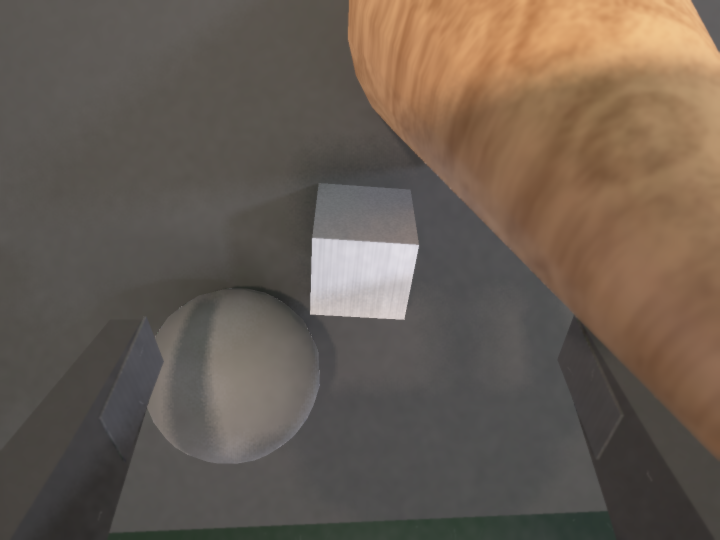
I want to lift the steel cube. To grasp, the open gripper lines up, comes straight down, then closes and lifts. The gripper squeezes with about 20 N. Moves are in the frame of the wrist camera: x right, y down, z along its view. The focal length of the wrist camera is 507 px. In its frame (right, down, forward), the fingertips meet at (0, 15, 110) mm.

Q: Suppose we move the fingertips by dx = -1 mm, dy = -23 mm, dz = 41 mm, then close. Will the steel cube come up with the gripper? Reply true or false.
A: true

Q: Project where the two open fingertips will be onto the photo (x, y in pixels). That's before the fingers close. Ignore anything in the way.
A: (209, 244) and (507, 242)

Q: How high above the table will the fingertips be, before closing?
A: 10 mm
